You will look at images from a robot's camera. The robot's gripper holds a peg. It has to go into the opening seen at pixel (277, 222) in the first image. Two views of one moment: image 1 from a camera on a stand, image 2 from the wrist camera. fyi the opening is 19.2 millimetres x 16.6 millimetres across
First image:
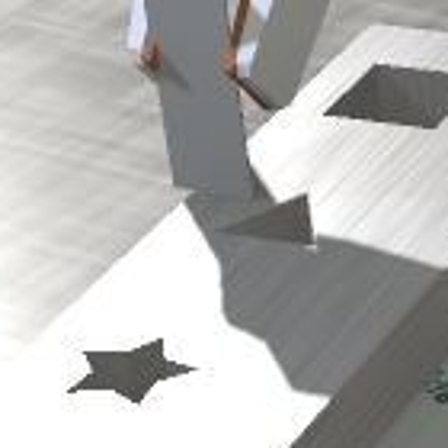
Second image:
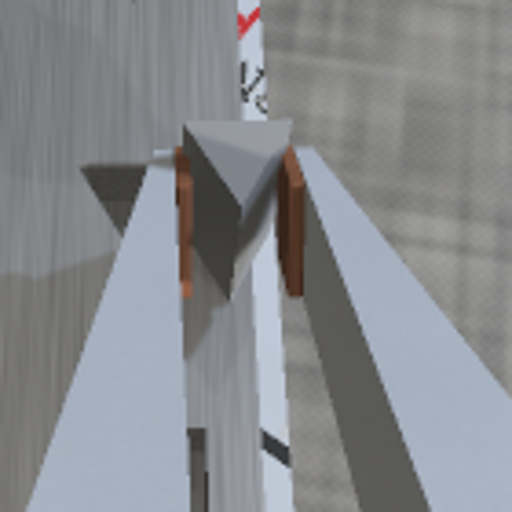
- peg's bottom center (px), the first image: (225, 181)
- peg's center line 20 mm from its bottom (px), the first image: (209, 73)
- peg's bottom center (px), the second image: (227, 251)
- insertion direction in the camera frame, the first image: [0.05, 0.78, 0.62]
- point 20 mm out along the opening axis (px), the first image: (262, 112)
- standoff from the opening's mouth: 0.1 mm
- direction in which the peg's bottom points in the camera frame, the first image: [0.05, 0.78, 0.62]
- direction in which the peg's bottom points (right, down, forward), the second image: [0.02, 0.53, 0.85]

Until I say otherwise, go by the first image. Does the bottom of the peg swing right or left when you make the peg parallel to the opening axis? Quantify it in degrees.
0°
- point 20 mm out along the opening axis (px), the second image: (129, 137)
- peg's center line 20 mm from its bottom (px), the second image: (233, 199)
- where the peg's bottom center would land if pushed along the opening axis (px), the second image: (227, 252)

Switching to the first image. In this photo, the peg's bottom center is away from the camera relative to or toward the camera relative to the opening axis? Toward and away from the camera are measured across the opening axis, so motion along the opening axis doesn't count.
away
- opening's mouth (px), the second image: (132, 193)
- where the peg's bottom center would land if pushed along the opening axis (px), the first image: (225, 182)

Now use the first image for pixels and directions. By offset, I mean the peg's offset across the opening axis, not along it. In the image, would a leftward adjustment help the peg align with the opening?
No
